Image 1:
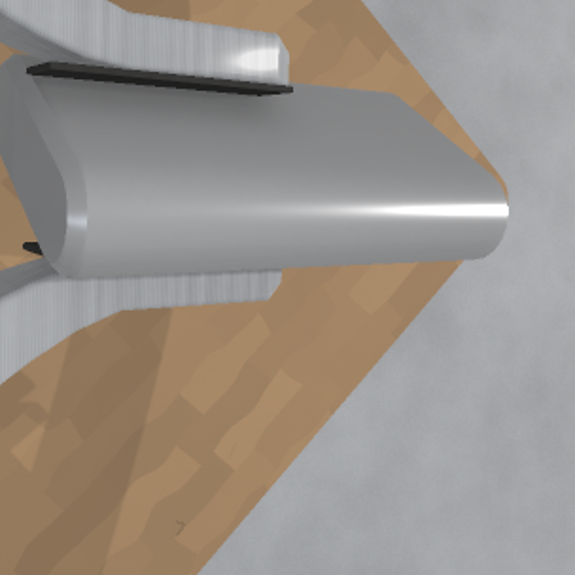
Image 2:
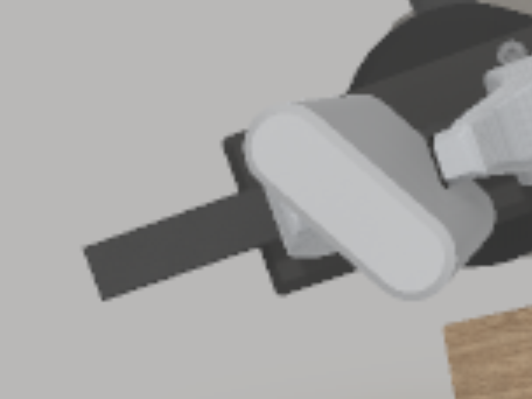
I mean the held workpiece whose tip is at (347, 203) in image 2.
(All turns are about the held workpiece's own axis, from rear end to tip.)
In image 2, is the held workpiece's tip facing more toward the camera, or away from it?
Toward

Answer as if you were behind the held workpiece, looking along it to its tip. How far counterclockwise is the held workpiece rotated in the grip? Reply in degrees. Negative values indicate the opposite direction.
-30

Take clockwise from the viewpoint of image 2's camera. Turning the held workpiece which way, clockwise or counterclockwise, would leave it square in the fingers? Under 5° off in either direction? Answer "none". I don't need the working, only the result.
Clockwise

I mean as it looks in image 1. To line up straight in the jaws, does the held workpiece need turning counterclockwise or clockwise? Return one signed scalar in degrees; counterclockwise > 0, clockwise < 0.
30

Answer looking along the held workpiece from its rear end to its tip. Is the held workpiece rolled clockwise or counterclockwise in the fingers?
Clockwise
